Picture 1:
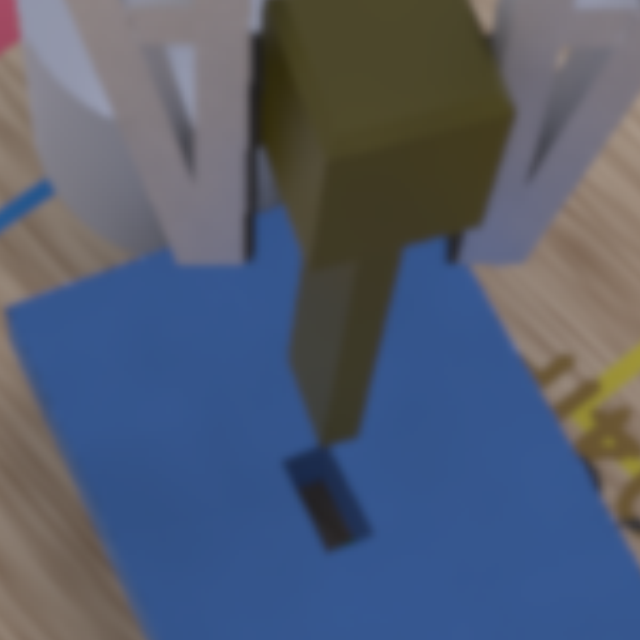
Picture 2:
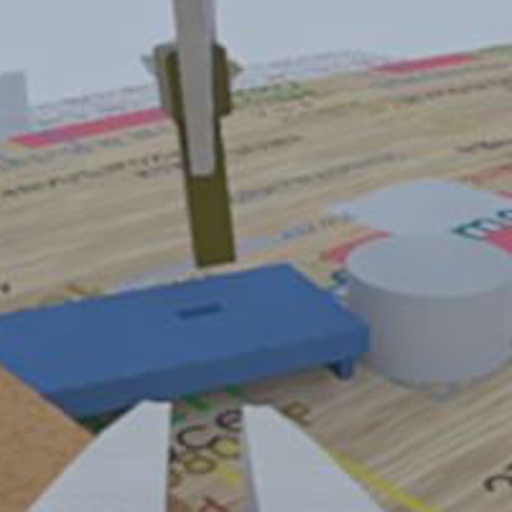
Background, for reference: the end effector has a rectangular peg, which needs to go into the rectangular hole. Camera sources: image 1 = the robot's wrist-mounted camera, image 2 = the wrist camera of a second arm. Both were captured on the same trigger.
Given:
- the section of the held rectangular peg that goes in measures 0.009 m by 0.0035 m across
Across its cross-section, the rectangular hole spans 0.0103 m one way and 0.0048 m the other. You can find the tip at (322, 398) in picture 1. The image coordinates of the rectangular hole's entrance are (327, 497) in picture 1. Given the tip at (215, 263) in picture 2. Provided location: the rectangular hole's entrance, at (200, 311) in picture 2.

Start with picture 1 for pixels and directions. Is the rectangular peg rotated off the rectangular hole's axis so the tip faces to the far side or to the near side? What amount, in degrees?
Far side, 3 degrees

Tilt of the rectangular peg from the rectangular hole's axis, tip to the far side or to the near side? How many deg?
Far side, 3 degrees

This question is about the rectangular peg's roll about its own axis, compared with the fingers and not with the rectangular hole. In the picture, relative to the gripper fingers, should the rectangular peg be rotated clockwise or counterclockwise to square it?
It should be rotated clockwise.

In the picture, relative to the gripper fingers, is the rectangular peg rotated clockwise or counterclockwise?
It's rotated counterclockwise.

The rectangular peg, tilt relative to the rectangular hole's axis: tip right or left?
Left

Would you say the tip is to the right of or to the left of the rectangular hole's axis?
Left

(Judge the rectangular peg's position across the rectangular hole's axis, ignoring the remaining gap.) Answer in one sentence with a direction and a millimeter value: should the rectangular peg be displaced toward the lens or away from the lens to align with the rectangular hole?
It should be displaced 3.7 mm toward the lens.

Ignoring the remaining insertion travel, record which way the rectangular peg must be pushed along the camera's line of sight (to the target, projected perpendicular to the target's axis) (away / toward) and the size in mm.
Toward, 3.7 mm

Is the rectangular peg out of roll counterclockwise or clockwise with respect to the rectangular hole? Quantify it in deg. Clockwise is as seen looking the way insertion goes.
Clockwise, 6 degrees

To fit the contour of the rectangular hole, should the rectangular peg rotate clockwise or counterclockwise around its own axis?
Counterclockwise
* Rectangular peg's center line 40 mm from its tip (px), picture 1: (373, 131)
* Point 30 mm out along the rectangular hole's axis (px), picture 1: (349, 318)
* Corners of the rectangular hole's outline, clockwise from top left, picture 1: (280, 460), (327, 442), (375, 534), (327, 554)
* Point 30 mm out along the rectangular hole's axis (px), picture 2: (193, 184)
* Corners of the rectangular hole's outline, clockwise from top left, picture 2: (175, 311), (217, 303), (225, 311), (182, 319)
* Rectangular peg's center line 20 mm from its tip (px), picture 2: (204, 178)
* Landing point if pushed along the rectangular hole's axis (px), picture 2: (217, 309)
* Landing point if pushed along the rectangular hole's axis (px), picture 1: (315, 460)

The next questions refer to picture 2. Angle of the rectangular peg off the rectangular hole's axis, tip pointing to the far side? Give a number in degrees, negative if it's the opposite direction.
1
